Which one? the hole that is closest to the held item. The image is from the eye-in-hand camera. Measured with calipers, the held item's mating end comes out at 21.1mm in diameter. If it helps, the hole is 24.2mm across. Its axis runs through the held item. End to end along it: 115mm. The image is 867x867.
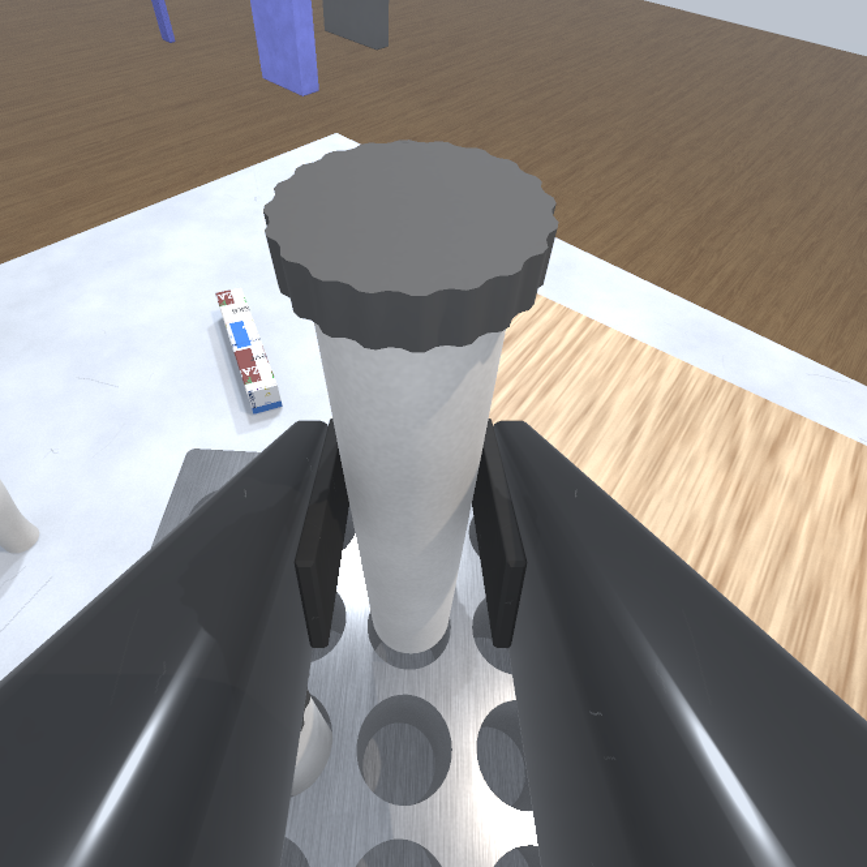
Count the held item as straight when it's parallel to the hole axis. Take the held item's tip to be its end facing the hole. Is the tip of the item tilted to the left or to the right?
The tip is tilted to the right.
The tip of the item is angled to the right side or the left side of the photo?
It is angled to the right side.
